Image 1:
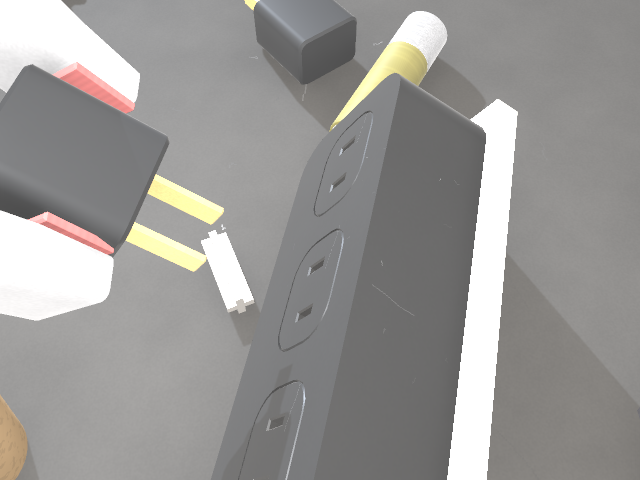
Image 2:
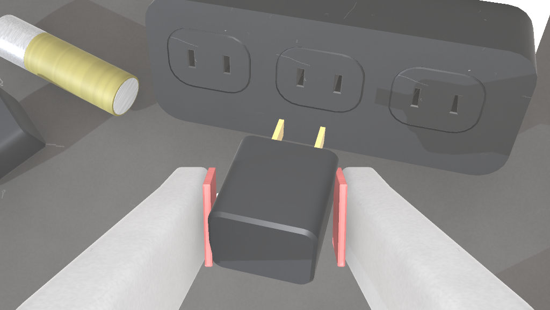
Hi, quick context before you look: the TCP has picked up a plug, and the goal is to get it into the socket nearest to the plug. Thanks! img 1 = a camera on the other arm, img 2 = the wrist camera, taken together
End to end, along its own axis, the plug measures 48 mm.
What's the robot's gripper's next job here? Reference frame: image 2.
It's lined up and straight, so guide it straight in.

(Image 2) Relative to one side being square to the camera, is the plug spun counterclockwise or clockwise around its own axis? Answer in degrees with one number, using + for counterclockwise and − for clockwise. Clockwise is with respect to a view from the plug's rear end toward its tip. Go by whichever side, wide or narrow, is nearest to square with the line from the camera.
11
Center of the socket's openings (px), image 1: (310, 289)
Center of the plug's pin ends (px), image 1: (210, 240)
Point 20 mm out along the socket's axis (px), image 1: (234, 252)
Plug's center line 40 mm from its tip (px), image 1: (31, 154)
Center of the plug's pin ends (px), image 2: (301, 130)
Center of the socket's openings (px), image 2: (319, 80)
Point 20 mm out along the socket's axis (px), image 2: (306, 117)
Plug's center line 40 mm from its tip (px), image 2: (269, 227)
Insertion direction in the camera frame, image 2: [0.25, -0.66, 0.71]
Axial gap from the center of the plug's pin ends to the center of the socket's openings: 26.2 mm
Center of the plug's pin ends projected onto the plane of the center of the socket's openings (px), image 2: (318, 80)
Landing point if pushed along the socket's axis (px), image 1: (310, 288)

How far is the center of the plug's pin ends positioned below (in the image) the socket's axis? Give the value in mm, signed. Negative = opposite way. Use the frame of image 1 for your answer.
-0.1
